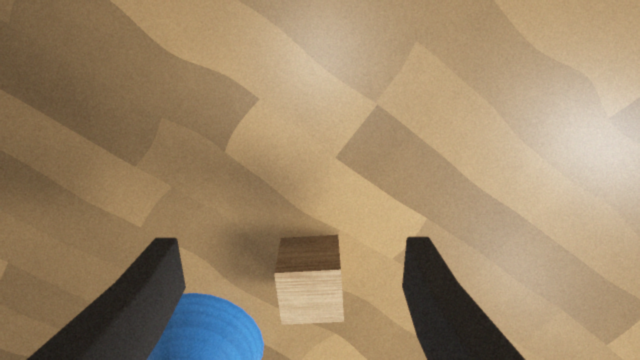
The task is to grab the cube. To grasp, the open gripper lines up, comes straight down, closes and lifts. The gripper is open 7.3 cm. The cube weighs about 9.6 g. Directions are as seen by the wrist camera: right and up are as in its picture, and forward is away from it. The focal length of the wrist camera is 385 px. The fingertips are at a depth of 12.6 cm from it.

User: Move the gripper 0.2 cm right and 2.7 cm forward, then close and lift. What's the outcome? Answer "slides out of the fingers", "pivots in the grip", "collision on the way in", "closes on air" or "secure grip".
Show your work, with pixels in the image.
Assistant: Open fingertips: [211, 250] and [394, 249]
Their height above the table: 1.4 cm
Way in: clear.
The fingers overlap it by 1.1 cm from their tips.
Width at the pads: 2.5 cm
Once gripped, the pads press on it head-on.
Weight: about 9.6 g
Center of mass: [311, 277], 1.0 cm horizontally from the middle of where it's gripped
The pads can hold that.
Answer: secure grip
